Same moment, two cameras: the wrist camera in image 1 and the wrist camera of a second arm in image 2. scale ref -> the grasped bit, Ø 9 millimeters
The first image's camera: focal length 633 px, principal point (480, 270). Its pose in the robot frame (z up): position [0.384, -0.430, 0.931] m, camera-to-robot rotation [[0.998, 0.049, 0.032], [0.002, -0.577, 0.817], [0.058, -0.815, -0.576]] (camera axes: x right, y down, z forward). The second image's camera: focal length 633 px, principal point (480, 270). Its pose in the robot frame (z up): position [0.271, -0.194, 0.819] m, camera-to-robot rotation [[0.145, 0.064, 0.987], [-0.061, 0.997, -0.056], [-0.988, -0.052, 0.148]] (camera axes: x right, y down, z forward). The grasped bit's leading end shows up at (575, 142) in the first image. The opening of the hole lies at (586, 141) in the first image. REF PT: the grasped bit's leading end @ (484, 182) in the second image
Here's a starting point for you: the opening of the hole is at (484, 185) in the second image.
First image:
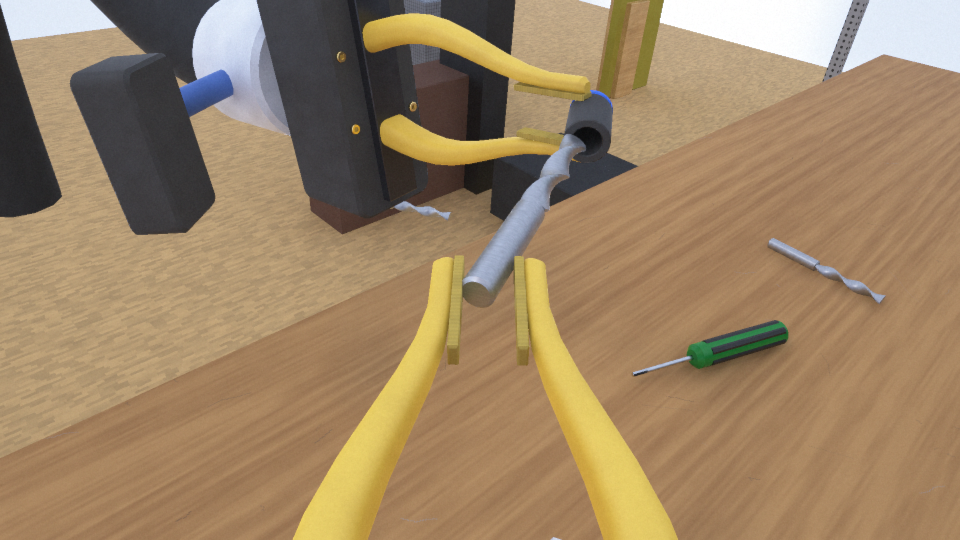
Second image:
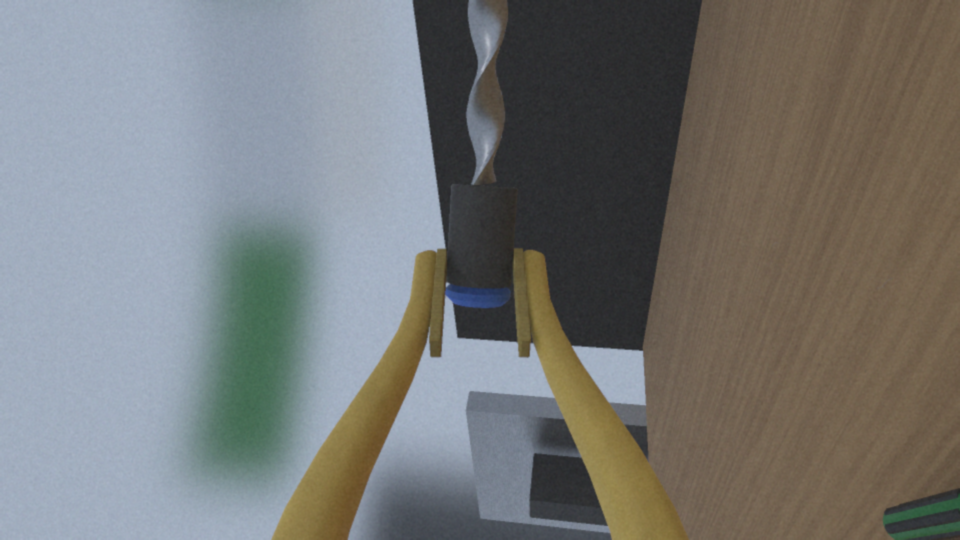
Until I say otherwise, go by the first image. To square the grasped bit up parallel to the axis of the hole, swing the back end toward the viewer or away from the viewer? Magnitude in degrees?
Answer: away, 1°

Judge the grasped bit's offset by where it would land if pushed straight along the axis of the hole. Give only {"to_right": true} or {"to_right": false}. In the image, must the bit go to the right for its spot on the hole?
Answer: {"to_right": true}
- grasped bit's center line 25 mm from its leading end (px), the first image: (555, 172)
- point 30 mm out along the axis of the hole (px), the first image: (580, 182)
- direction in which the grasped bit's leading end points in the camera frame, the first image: [0.36, -0.53, 0.76]
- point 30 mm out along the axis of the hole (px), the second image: (492, 61)
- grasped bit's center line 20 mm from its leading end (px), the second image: (486, 97)
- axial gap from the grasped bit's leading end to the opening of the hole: 0.9 mm
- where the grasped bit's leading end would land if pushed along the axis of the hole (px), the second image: (484, 185)
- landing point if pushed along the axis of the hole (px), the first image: (575, 141)
